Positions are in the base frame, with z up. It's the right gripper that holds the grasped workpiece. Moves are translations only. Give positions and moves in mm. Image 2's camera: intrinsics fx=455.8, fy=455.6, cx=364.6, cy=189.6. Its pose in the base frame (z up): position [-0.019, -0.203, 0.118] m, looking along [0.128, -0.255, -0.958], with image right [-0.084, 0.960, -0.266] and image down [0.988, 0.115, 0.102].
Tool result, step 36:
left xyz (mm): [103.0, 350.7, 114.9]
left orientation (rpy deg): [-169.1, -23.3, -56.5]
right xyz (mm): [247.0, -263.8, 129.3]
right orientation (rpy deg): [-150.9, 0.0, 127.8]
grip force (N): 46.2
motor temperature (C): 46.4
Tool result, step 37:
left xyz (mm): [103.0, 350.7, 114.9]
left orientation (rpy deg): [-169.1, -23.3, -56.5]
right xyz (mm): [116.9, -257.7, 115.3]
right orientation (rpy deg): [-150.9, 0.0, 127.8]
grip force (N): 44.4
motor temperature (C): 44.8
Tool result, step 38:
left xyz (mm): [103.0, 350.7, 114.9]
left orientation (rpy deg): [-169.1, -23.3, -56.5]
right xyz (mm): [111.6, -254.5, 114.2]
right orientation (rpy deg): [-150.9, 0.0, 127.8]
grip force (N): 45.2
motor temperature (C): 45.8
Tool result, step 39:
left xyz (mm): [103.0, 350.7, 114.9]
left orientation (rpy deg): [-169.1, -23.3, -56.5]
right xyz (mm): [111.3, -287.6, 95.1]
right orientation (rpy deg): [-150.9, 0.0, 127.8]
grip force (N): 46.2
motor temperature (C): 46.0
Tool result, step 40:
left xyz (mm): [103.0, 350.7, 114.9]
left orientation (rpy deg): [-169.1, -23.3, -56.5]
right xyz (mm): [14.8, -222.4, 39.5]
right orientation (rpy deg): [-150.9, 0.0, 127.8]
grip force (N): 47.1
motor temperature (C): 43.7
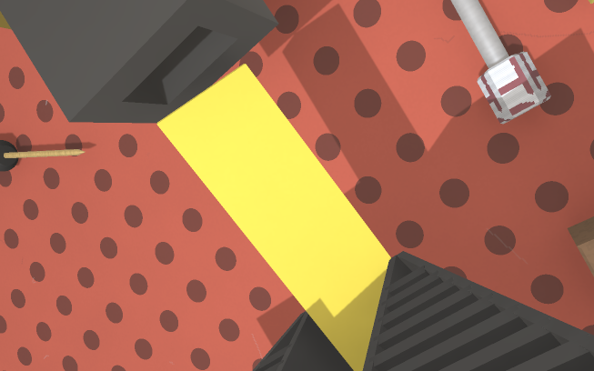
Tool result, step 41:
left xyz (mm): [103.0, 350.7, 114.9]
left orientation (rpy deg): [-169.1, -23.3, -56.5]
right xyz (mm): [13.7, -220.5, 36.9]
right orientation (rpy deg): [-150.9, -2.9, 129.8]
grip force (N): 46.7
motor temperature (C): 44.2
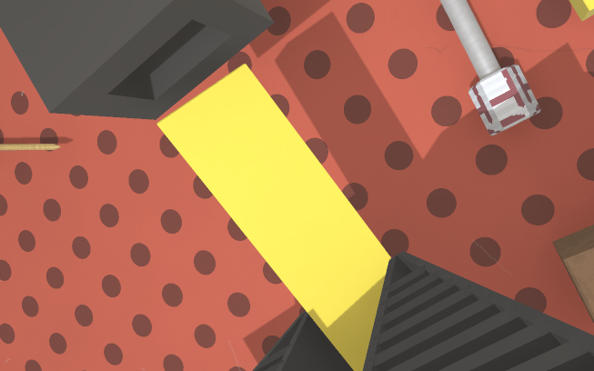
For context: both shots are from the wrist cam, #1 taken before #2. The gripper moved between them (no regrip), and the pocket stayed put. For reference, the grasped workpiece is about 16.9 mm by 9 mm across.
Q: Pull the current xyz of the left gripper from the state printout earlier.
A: [103.0, 350.7, 114.9]
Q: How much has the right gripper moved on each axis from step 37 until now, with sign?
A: [-103.2, 37.2, -78.4]
